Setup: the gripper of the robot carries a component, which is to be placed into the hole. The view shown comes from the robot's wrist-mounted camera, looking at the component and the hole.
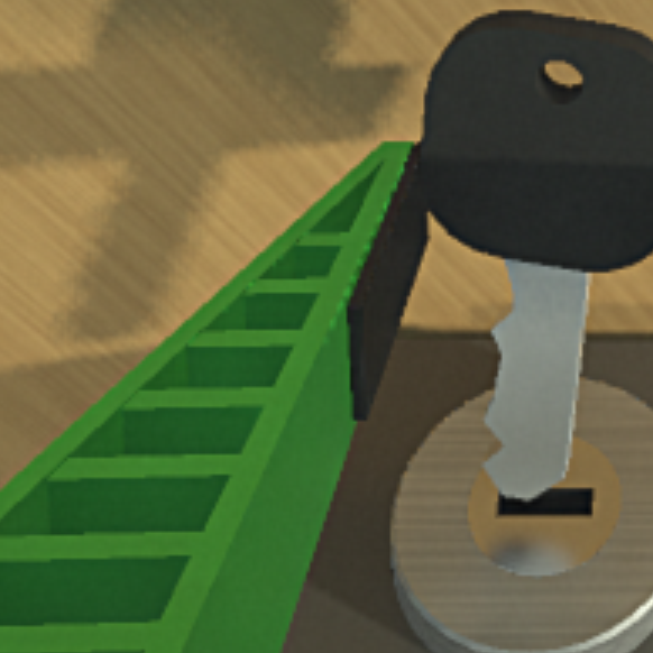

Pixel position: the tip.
(519, 488)
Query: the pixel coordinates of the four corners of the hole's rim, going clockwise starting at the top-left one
(499, 487), (594, 488), (592, 516), (495, 516)
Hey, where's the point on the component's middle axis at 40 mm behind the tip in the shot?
(559, 104)
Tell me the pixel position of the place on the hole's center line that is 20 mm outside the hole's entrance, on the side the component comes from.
(546, 357)
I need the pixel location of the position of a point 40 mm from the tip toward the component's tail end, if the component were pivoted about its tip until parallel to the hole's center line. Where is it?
(516, 164)
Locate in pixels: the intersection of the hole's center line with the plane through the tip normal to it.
(545, 469)
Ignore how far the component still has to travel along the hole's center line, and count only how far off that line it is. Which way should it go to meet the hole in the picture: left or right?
Right
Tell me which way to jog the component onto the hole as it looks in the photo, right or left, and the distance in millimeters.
Right, 2.4 millimeters
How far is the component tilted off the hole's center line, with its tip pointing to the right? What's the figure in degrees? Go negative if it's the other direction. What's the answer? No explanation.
-5
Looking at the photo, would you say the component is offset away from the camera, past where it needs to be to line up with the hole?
No
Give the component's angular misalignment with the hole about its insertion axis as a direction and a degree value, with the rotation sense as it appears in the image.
clockwise 8 deg
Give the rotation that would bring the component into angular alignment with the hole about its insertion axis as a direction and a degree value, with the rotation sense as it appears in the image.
anticlockwise 8 deg
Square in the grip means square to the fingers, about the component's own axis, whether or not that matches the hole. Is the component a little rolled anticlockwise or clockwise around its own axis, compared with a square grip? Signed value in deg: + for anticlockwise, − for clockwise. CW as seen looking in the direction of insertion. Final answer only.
-7
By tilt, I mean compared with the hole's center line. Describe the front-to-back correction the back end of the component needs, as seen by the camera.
Leaning toward the camera
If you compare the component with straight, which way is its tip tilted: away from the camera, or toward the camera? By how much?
Toward the camera, 11 degrees
